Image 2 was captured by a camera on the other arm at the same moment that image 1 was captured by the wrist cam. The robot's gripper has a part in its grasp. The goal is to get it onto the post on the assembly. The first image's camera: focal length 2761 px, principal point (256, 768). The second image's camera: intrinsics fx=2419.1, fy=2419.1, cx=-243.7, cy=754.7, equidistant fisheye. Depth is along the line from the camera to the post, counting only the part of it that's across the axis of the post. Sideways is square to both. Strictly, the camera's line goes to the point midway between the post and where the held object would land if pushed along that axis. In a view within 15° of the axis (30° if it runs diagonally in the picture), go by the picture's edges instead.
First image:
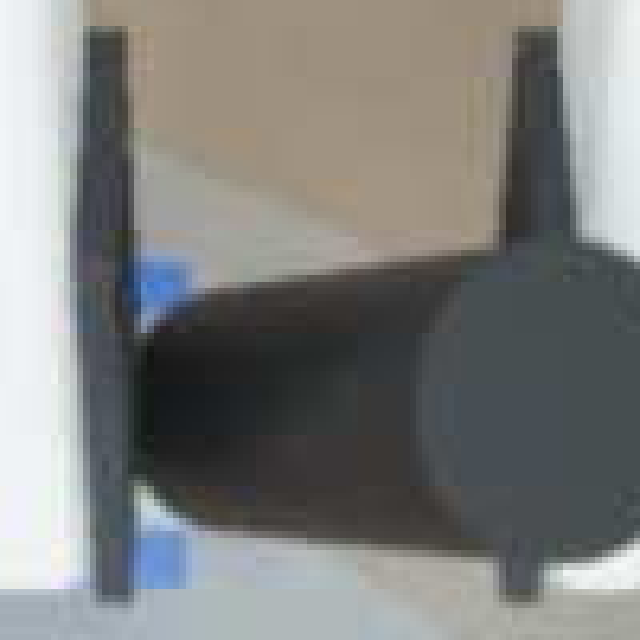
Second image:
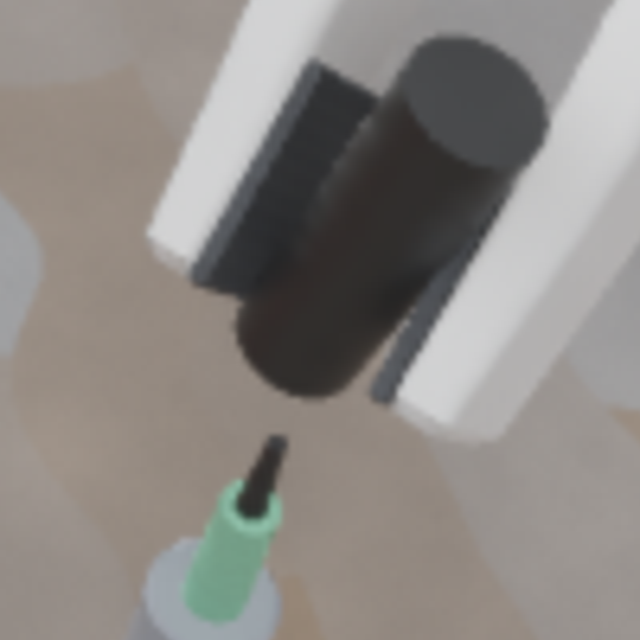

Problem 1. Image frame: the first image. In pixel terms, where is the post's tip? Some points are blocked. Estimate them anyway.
(229, 420)

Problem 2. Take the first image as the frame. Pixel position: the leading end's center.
(232, 411)

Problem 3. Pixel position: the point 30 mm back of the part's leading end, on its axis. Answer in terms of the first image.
(504, 405)

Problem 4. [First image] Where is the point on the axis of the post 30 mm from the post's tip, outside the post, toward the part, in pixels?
(346, 418)

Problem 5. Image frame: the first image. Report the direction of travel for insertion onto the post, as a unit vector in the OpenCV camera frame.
[-0.17, -0.12, 0.98]

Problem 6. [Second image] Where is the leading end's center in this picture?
(298, 340)

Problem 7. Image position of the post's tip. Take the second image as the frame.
(277, 443)

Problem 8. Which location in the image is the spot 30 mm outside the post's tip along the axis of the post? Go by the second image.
(366, 219)

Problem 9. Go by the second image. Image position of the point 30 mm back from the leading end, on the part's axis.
(448, 139)

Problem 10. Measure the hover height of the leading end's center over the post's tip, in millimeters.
12.5 mm

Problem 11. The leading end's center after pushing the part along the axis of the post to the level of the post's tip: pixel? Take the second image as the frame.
(263, 427)

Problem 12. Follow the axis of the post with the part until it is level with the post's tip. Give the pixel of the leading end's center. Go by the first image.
(193, 412)

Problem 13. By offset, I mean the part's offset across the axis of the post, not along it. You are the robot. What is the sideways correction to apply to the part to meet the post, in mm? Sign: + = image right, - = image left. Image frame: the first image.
+1.8 mm

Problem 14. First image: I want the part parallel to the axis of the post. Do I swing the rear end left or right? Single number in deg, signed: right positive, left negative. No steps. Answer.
-10

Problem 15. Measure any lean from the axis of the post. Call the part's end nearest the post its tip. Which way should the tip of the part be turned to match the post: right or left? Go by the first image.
Right

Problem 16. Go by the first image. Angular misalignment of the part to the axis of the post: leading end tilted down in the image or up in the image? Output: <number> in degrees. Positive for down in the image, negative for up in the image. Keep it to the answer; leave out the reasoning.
0

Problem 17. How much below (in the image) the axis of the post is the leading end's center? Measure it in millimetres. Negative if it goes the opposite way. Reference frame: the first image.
-0.4

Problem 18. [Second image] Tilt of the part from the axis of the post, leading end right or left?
left

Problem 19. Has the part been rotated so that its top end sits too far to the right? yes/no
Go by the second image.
yes
